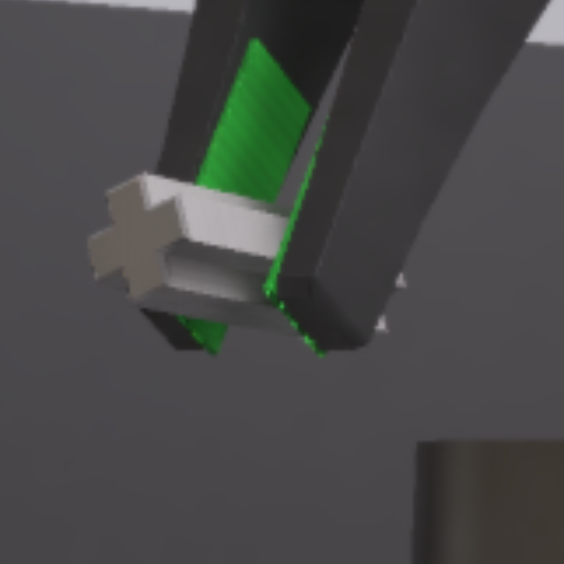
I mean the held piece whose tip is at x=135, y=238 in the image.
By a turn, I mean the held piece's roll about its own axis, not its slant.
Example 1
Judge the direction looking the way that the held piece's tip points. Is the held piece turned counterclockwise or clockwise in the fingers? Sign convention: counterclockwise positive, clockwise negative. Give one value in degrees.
-21
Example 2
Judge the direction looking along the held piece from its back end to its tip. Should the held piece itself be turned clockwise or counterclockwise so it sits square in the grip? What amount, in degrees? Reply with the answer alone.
Counterclockwise, 21 degrees
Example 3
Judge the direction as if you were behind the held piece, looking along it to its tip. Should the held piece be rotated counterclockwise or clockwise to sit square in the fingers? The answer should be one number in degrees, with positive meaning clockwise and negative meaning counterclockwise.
-21
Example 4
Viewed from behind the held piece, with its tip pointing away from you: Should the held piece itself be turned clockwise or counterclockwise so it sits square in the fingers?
Counterclockwise
